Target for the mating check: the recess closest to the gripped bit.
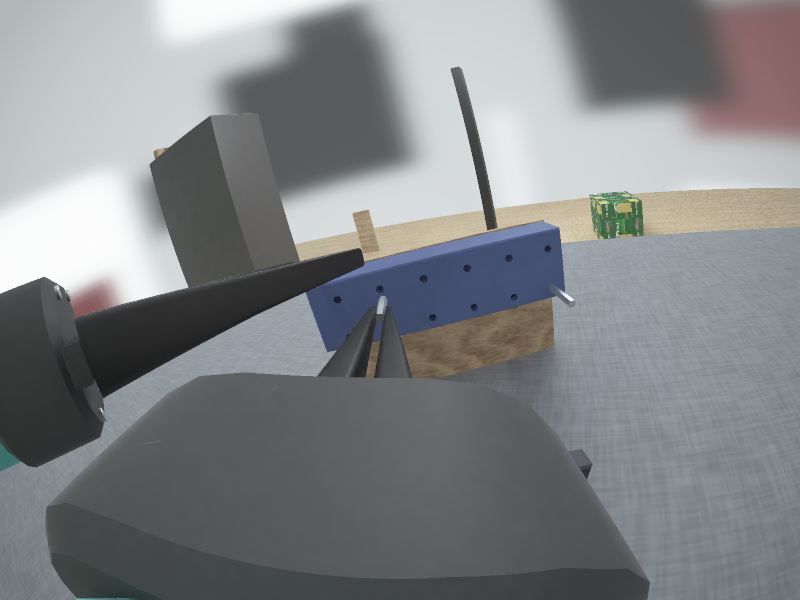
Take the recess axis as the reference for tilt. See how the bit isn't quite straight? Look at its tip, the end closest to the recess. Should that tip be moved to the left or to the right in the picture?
Left
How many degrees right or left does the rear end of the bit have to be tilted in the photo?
2.3° right.
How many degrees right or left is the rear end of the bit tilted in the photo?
2.3° left.
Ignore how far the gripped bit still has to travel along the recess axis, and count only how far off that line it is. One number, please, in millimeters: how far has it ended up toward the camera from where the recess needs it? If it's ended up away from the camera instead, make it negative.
-1.7 mm
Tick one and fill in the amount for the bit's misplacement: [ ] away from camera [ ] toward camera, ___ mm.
Away from camera, 1.7 mm
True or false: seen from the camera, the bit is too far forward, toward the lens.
False
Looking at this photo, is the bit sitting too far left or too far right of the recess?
It's sitting too far right.
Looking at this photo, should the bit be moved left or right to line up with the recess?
It should be moved left.
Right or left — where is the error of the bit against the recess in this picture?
Right
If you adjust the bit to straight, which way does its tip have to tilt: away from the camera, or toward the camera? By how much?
Toward the camera, 6.9 degrees
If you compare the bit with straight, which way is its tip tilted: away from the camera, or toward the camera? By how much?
Away from the camera, 6.9 degrees
